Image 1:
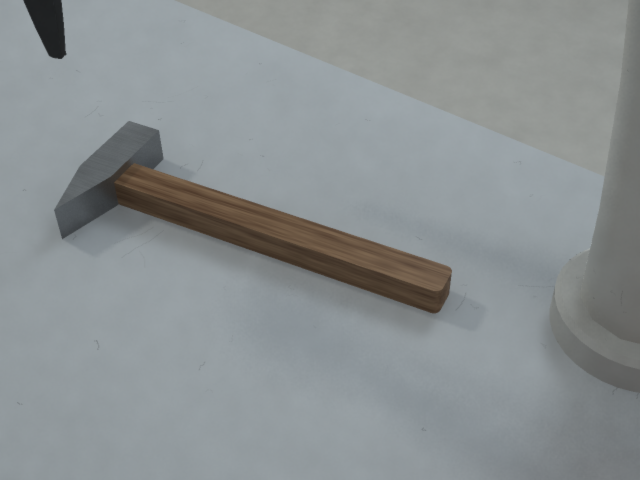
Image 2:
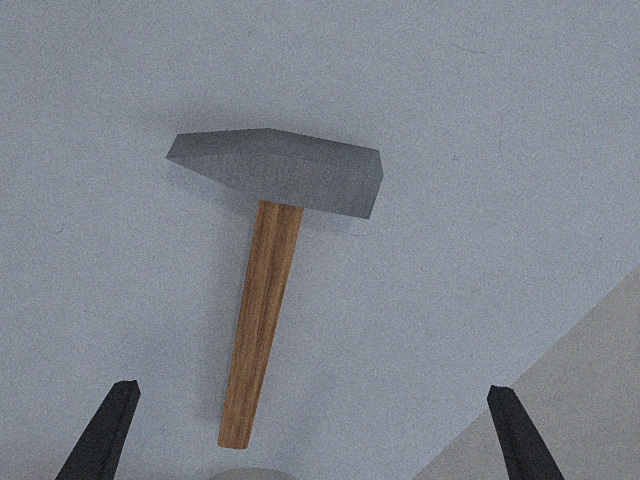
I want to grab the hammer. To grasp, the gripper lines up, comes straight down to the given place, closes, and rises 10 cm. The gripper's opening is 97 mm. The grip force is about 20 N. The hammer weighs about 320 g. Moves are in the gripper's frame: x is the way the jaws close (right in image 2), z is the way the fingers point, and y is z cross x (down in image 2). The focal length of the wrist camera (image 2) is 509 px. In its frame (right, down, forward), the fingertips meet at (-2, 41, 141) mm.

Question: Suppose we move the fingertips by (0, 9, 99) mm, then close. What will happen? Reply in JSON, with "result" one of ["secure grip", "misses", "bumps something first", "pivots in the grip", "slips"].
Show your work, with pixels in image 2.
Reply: Open fingertips: (207, 212) and (426, 216)
Their height above the table: 20 mm
Way in: clear.
The fingers overlap it by 3 mm from their tips.
They meet a corner or a slope.
That's too steep for friction to hold.
Answer: {"result": "slips"}

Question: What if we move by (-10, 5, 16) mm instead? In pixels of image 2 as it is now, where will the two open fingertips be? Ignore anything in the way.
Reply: (123, 353) and (439, 358)

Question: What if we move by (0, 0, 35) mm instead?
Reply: (169, 299) and (461, 304)

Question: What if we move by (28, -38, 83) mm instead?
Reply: (263, 130) and (530, 135)
